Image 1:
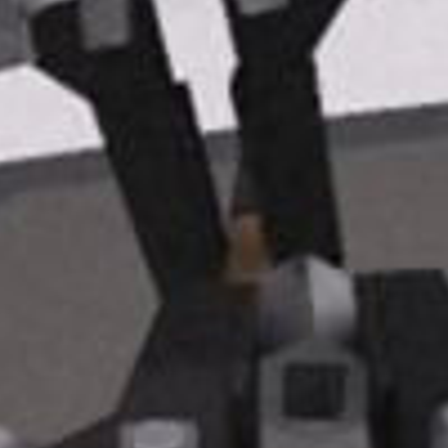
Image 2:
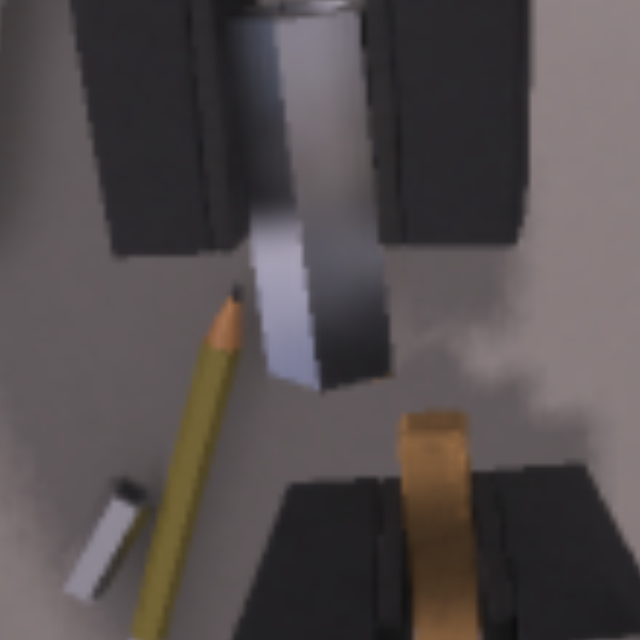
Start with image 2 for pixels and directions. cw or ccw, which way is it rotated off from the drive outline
cw

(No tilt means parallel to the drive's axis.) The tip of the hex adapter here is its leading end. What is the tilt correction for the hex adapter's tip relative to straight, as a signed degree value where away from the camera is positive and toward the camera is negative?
-2°

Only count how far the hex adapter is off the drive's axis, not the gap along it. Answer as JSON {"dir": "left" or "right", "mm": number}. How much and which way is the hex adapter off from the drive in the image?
{"dir": "left", "mm": 8}

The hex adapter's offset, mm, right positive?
-8 mm
